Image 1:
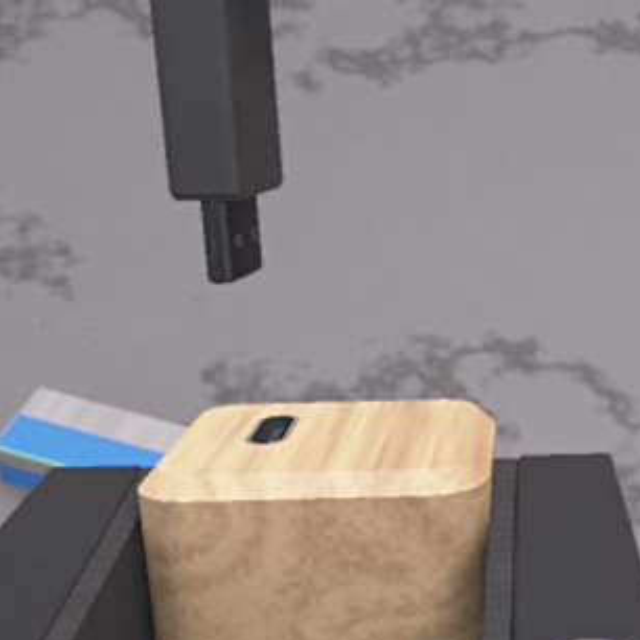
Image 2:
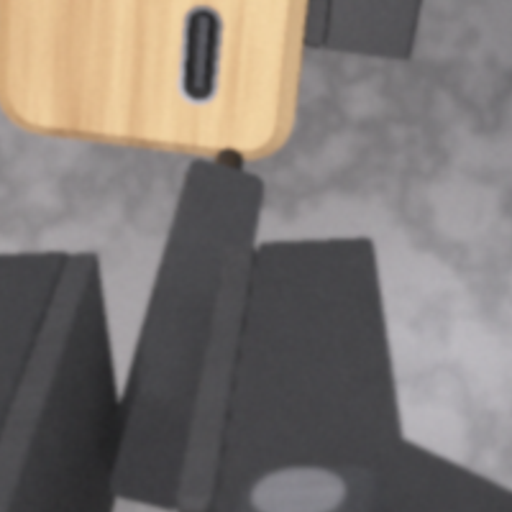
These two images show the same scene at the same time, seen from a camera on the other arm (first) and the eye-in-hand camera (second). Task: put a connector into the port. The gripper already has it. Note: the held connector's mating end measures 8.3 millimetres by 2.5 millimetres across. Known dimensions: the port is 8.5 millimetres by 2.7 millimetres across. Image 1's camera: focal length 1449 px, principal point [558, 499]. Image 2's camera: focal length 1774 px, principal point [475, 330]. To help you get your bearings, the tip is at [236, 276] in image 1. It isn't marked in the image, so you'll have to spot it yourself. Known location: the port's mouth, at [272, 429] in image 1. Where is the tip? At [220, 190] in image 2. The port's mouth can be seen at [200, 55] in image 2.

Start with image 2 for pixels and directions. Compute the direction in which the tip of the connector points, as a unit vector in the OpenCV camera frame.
[-0.03, -0.46, 0.89]
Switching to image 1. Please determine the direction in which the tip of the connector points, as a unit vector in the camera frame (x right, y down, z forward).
[0.02, 0.95, 0.31]
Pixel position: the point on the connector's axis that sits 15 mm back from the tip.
[219, 95]
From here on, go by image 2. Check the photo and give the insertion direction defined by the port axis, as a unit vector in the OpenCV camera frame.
[-0.04, -0.46, 0.88]
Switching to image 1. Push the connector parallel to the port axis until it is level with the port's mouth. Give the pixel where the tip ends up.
[248, 407]
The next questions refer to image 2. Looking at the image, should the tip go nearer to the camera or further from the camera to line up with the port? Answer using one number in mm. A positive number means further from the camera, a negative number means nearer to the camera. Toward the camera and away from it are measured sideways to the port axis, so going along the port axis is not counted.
-7
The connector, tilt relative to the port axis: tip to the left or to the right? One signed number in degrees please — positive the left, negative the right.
-0.2
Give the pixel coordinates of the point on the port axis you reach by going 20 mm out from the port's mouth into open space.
[175, 138]
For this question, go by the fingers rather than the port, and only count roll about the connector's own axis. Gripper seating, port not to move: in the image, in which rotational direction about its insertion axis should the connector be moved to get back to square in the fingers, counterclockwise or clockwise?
Counterclockwise
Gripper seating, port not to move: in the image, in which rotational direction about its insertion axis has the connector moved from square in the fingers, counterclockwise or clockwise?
Clockwise
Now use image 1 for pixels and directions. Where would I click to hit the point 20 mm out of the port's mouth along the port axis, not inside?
[251, 185]
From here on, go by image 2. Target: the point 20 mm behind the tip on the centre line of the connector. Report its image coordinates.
[196, 294]
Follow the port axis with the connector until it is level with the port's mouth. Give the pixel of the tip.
[232, 139]
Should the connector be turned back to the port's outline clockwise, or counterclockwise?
counterclockwise
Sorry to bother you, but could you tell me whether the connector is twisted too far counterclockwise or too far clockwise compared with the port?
Clockwise
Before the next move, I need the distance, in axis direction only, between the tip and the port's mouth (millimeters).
12 mm
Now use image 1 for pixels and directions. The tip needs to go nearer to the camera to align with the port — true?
yes
